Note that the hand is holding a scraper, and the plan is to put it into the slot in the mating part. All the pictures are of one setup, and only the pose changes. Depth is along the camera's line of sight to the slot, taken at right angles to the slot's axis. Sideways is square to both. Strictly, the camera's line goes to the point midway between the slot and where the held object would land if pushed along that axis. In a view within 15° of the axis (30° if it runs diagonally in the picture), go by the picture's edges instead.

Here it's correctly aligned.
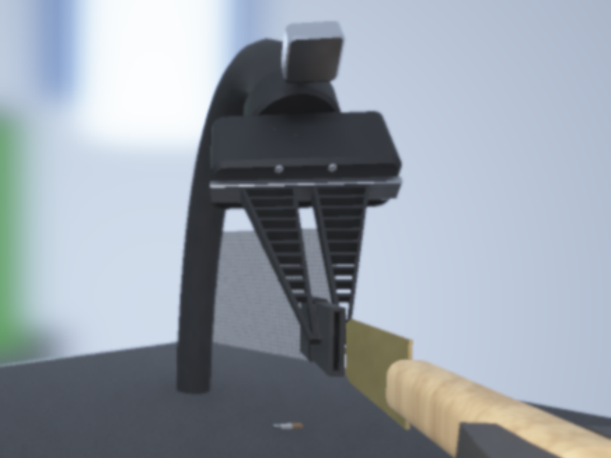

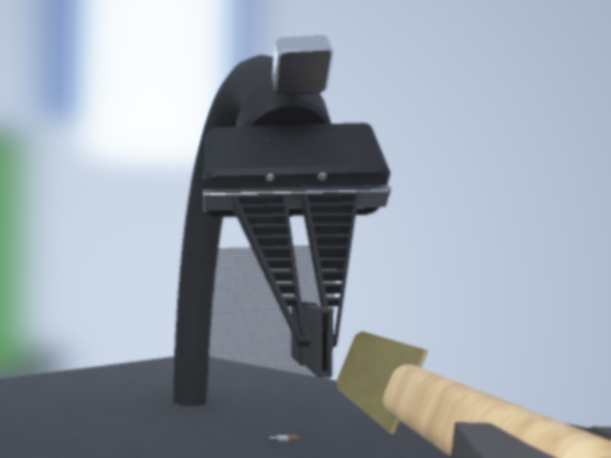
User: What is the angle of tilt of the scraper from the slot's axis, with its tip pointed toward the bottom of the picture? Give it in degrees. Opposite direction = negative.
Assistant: 0
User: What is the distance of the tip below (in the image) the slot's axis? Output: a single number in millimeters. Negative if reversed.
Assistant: 4.5
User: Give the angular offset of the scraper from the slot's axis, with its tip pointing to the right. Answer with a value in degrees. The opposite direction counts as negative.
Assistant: 0
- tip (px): [346, 358]
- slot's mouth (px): [325, 343]
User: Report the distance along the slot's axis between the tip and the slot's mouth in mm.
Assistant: Can't tell exactly from nearly end-on: probably 11 to 37 mm. A look from the side would settle it.

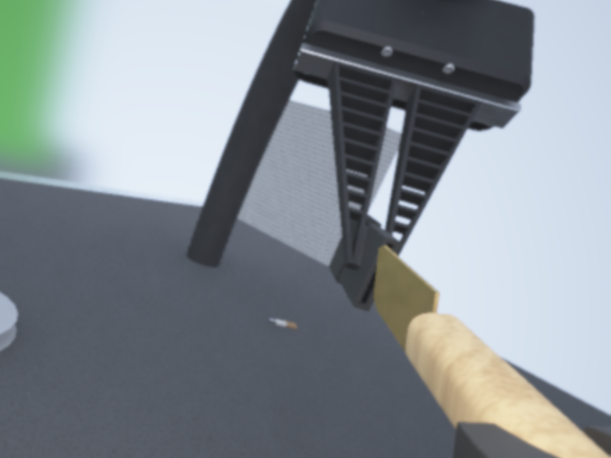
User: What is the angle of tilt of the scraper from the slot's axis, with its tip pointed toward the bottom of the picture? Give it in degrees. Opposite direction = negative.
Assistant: 0
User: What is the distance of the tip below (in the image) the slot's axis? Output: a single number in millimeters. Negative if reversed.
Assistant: -2.5
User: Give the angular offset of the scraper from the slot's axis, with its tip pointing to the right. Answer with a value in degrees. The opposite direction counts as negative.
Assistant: 0
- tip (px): [376, 273]
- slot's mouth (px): [376, 275]
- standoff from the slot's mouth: 5.8 mm

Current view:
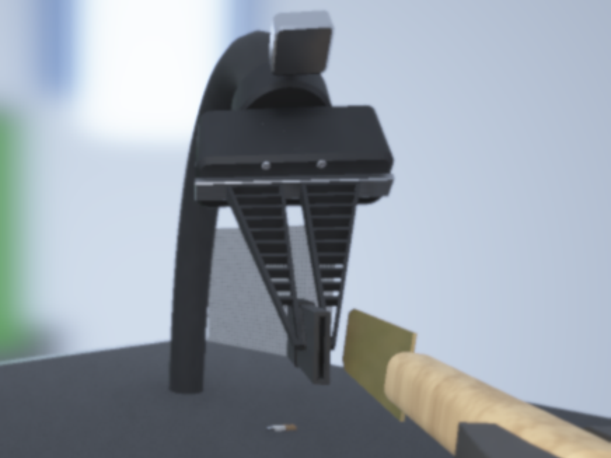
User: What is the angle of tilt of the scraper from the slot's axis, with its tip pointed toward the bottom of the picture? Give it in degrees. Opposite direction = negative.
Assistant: -2
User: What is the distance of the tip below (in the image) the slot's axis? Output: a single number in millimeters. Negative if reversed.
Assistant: -6.1
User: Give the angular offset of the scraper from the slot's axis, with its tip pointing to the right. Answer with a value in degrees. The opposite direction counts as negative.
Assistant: 0
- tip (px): [345, 336]
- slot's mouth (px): [322, 348]
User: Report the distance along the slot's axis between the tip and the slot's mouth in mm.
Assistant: Can't tell exactly from nearly end-on: probably 0 to 20 mm. A look from the side would settle it.

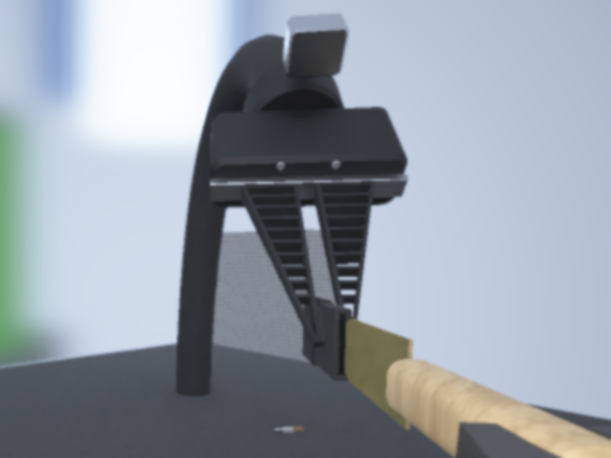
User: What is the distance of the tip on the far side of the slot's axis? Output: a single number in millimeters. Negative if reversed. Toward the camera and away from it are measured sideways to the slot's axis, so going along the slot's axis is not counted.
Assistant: 0.0
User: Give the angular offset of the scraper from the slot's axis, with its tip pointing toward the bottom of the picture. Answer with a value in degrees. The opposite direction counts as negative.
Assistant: 0
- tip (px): [346, 347]
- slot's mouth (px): [342, 345]
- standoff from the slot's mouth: 6.7 mm

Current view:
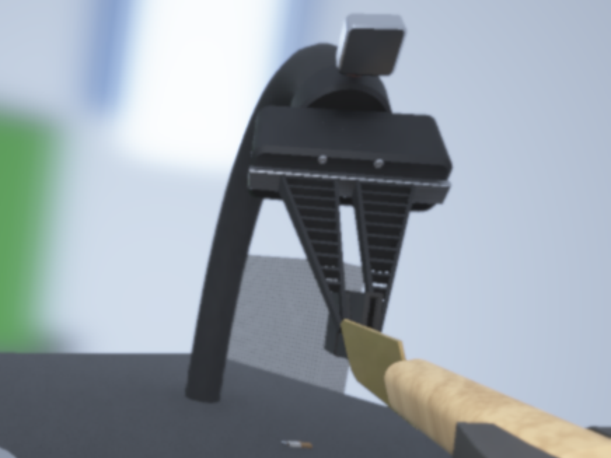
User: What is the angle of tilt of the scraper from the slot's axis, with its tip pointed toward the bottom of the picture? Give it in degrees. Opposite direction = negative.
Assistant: -3
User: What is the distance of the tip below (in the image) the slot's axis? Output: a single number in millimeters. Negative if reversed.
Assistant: 7.8
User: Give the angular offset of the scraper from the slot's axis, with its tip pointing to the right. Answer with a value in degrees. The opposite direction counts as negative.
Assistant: -2
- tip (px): [346, 347]
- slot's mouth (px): [369, 329]
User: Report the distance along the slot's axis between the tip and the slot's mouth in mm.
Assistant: Can't tell exactly from nearly end-on: probably 0 to 21 mm. A look from the side would settle it.

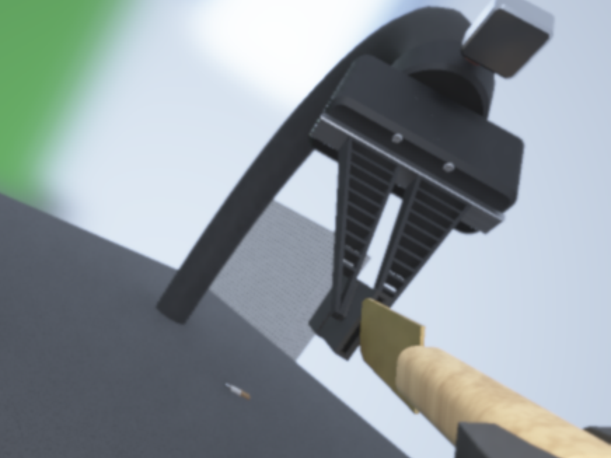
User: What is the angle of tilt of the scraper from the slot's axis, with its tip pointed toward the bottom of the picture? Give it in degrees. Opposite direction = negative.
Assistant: 0
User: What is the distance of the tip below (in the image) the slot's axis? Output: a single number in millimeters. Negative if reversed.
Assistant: 0.0
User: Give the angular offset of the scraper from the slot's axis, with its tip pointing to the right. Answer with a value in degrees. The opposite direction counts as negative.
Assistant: 0
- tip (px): [361, 326]
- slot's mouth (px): [362, 326]
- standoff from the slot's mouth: 0.2 mm

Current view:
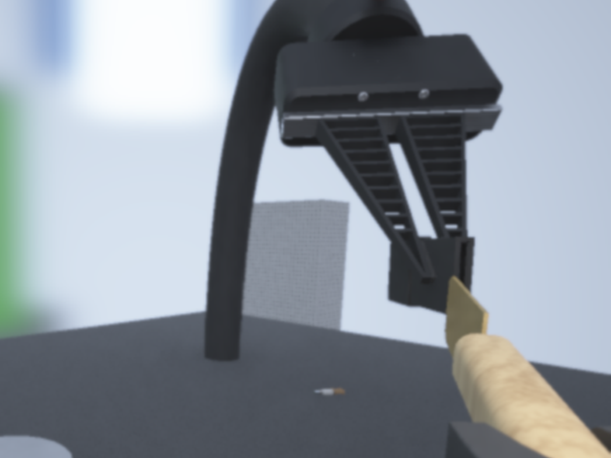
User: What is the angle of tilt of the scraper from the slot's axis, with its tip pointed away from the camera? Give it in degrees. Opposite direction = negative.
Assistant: 15
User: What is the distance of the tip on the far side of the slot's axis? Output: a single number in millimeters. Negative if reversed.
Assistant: -3.9
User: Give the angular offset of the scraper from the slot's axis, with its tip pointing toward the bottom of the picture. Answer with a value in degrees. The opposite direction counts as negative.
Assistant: -9
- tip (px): [447, 305]
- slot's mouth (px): [462, 277]
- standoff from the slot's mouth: 2.4 mm
